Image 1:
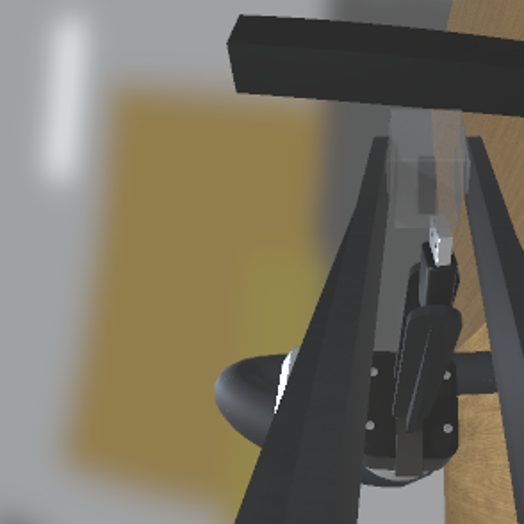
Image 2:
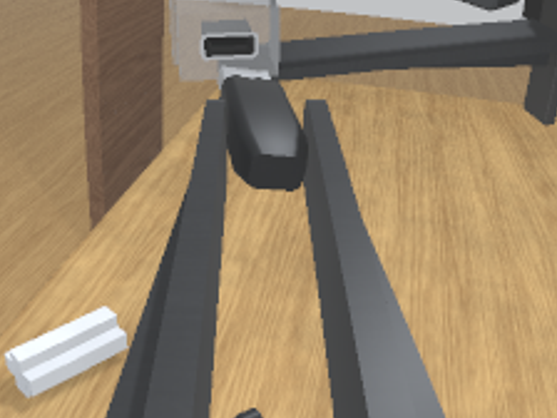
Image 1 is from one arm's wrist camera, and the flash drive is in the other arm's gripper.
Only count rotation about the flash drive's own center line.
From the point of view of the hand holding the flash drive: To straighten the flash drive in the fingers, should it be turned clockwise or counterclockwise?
counterclockwise

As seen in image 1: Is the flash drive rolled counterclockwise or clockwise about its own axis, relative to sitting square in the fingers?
counterclockwise
